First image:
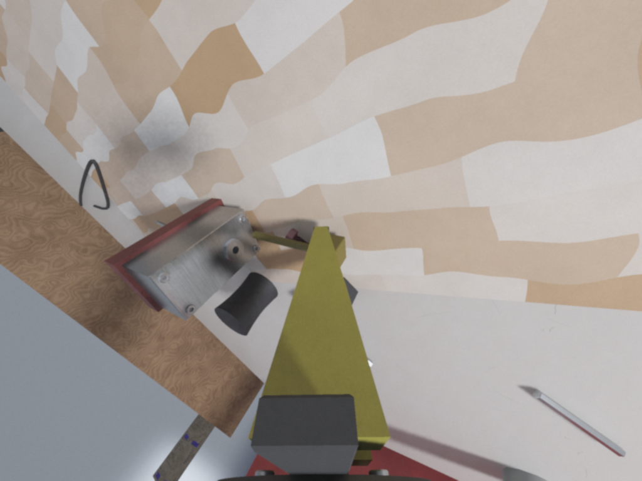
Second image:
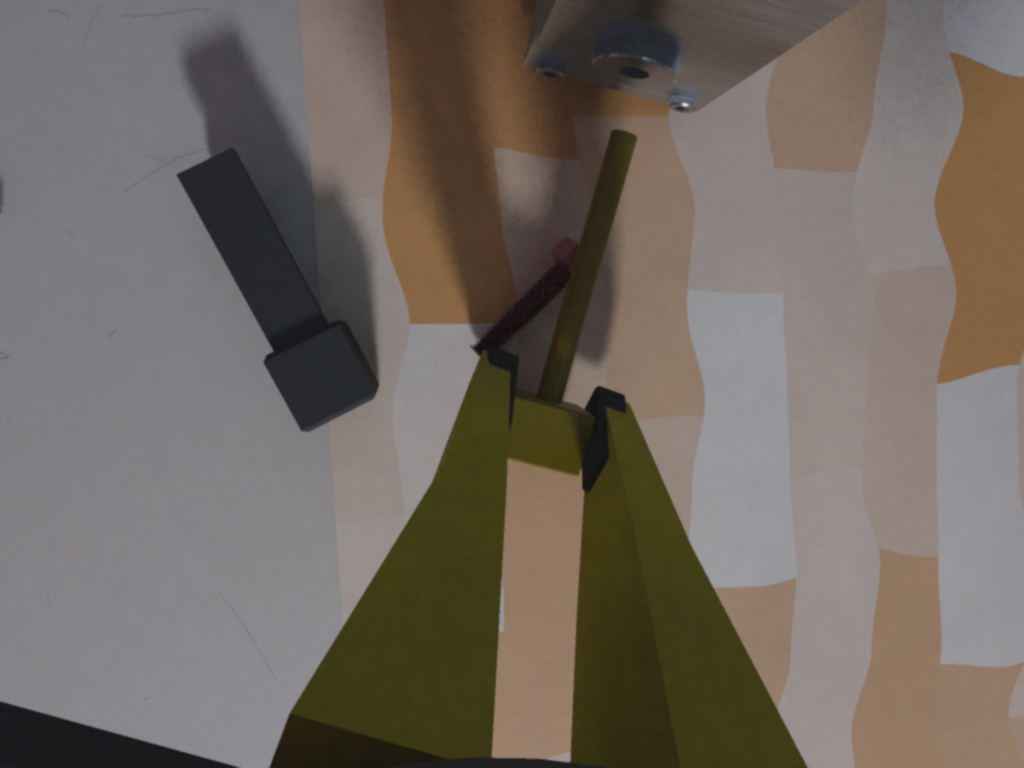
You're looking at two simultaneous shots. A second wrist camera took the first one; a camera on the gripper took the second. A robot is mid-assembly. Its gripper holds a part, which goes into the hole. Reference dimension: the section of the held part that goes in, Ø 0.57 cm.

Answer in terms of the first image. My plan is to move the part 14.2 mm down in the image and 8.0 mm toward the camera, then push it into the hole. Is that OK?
Not yet. Tilt the part's rear end 2.3 degrees up in the image and 2.7 degrees toward the camera, pivoting on its tip. Then make that move, and slide it straight in.
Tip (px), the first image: [255, 234]
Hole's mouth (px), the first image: [235, 250]
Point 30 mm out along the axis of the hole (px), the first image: [266, 257]
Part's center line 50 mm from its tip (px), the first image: [312, 248]
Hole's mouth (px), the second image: [633, 72]
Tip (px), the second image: [624, 134]
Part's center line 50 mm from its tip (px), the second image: [558, 365]
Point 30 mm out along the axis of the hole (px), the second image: [598, 232]
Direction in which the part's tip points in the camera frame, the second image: [0.27, -0.96, -0.08]
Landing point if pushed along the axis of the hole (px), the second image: [632, 99]
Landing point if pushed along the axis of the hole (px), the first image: [248, 233]

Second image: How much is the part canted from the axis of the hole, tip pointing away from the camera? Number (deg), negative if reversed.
0.5

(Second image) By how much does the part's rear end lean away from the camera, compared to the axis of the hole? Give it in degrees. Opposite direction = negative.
-0.5
